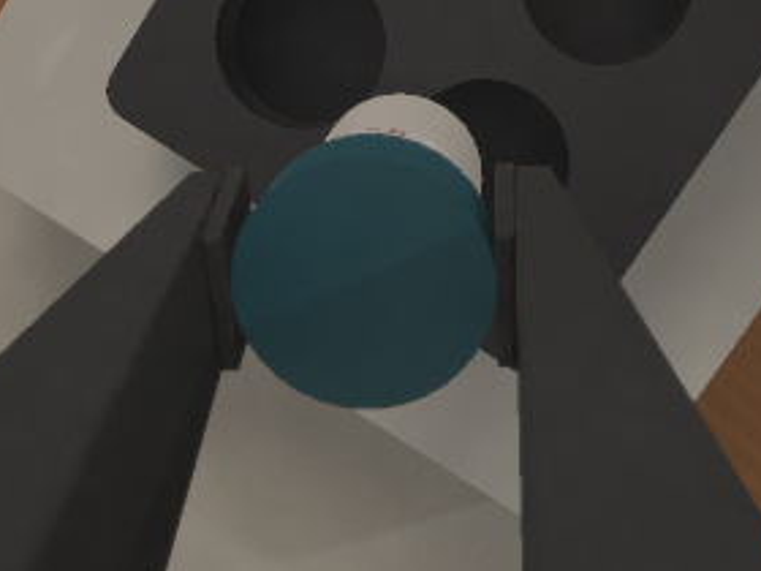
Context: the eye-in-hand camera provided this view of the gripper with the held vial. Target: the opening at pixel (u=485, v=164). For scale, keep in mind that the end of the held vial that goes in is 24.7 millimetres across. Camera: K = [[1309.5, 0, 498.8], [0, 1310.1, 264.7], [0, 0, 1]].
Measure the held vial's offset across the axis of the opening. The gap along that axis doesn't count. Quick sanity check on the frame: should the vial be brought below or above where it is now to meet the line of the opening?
Above
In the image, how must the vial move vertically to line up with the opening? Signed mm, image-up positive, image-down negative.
+1 mm
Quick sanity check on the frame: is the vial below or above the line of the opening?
Below
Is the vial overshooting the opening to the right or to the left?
left
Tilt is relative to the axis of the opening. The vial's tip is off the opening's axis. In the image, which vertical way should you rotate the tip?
Down
